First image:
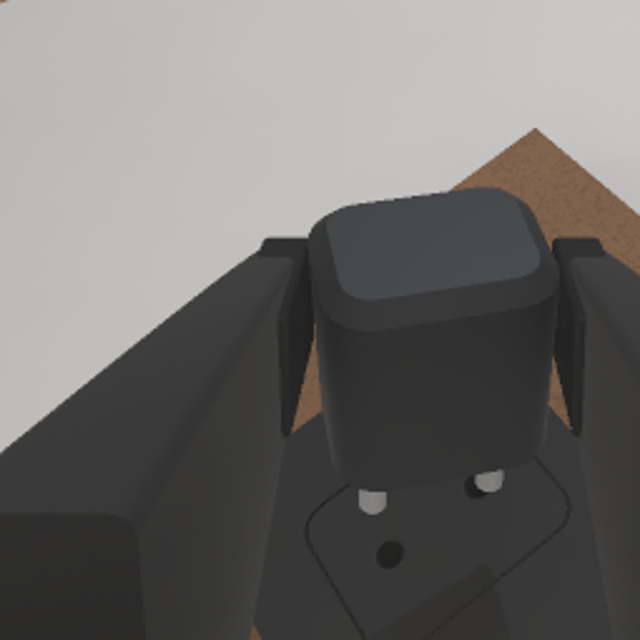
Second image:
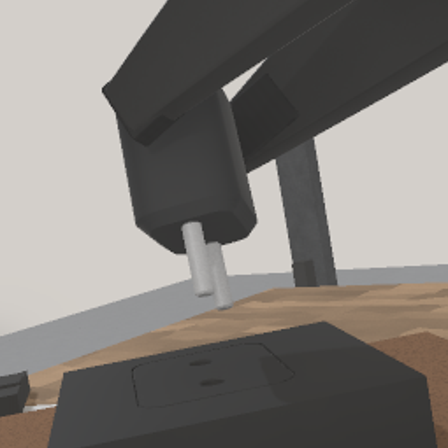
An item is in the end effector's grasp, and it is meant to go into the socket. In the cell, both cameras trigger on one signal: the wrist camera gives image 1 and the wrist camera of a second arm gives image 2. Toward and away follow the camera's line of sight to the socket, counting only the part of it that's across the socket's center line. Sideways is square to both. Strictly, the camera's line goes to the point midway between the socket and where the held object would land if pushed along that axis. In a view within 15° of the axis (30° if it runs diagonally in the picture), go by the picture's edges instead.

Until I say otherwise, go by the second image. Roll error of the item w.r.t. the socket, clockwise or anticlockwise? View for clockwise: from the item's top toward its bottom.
clockwise

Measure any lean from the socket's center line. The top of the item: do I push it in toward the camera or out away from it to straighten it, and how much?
In toward the camera, 21 degrees

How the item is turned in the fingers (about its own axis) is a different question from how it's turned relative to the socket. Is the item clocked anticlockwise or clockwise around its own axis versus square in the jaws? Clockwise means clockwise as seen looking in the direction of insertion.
anticlockwise

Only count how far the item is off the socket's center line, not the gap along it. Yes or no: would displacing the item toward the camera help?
Yes

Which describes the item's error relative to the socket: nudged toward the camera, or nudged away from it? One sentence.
It's nudged away from the camera.

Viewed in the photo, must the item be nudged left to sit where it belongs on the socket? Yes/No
Yes

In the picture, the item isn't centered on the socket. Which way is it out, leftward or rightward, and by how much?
Rightward, 4.7 mm

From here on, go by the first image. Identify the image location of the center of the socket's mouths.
(433, 518)

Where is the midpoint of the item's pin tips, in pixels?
(431, 493)

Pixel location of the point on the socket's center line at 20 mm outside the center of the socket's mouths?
(393, 465)

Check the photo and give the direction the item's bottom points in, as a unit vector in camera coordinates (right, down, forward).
[0.00, 0.80, 0.60]

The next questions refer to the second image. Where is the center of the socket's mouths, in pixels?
(206, 371)

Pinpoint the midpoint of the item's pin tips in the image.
(215, 302)

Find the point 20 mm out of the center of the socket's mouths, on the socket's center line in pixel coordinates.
(190, 284)

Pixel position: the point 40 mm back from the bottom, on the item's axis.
(182, 142)

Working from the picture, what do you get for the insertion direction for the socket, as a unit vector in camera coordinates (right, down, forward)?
[0.17, 0.98, 0.07]

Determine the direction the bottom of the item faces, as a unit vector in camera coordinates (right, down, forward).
[0.19, 0.94, -0.29]

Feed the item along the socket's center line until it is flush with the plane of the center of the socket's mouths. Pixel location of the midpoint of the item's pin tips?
(226, 364)

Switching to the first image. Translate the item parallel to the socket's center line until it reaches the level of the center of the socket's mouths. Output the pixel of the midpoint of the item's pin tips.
(458, 531)

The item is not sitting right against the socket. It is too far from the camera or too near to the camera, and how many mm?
Too near to the camera, by 5.0 mm.

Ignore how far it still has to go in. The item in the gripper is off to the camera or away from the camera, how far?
To the camera, 5.0 mm.
